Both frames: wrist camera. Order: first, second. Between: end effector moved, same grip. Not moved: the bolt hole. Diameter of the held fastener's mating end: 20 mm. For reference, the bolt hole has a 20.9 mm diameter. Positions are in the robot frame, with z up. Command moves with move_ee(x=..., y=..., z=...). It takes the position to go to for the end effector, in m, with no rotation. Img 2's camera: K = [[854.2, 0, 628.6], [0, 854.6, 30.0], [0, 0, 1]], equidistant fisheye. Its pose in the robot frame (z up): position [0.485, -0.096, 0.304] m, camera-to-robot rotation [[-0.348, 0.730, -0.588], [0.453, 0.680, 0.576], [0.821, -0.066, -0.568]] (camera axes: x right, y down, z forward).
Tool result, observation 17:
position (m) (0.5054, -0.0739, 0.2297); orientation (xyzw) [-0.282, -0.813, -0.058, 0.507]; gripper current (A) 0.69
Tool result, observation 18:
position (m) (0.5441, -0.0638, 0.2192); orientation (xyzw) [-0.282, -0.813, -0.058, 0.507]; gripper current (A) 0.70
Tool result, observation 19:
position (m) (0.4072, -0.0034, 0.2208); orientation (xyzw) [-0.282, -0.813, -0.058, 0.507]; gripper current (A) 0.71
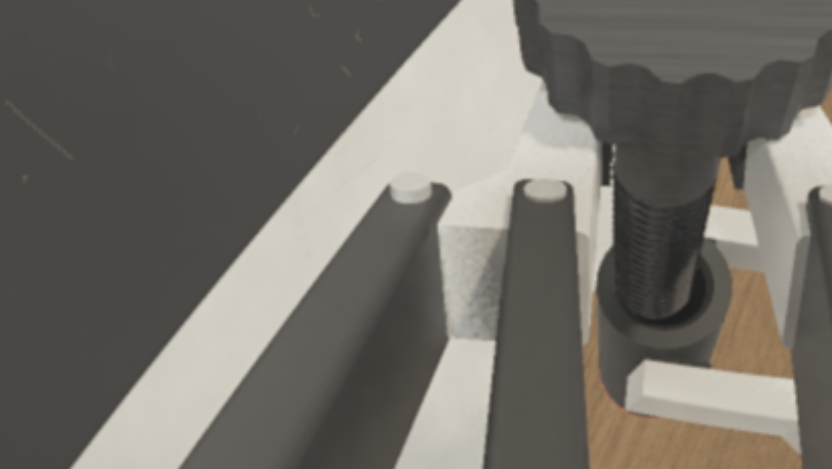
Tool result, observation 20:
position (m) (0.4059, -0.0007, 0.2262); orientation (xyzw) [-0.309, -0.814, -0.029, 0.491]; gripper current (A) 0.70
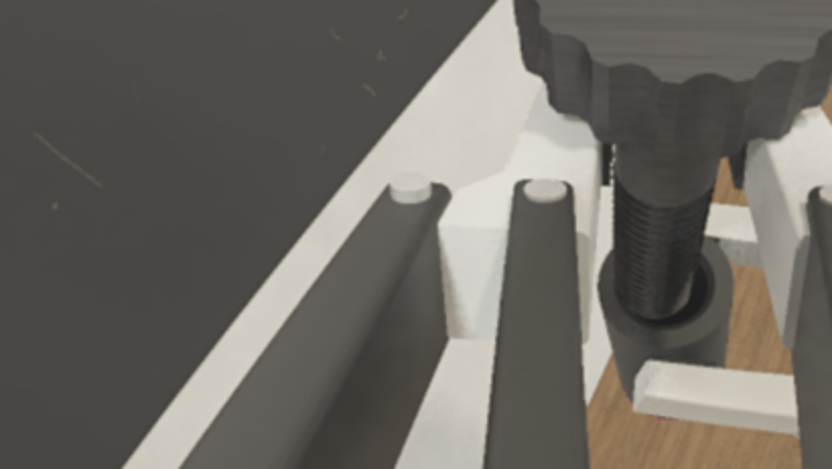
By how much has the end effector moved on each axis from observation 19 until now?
(-0.0013, 0.0027, 0.0054)
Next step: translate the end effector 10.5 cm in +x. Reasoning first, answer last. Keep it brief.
Now at (0.4059, -0.0007, 0.2262)
Move by (0.1050, 0.0000, 0.0000)
x: 0.4059 + 0.1050 = 0.5109
y: -0.0007 + 0.0000 = -0.0007
z: 0.2262 + 0.0000 = 0.2262
Answer: move_ee(x=0.5109, y=-0.0007, z=0.2262)
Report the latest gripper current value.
0.70 A
